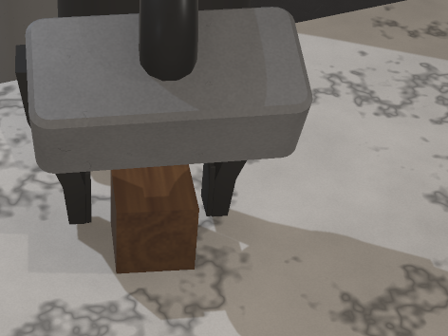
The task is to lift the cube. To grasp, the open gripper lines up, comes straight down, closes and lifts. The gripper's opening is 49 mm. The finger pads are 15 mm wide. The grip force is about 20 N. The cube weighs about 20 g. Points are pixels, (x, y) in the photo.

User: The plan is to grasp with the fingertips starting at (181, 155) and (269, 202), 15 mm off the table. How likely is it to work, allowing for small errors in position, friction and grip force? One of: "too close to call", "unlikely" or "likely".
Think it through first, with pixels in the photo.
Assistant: Way in: clear.
Between the pads: nothing. They close 12 mm to the side of it.
Answer: unlikely
